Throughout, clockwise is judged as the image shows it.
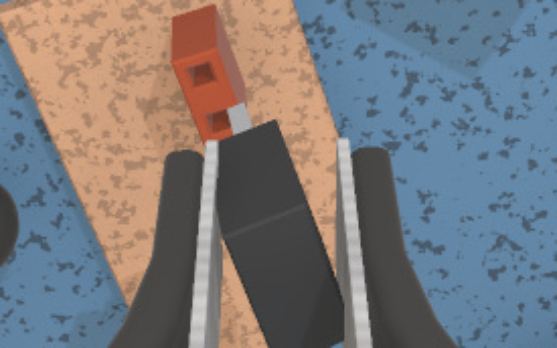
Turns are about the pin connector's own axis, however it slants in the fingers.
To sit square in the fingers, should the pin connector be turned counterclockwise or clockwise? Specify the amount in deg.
18° clockwise
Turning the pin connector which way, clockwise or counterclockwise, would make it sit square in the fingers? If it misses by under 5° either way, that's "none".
clockwise
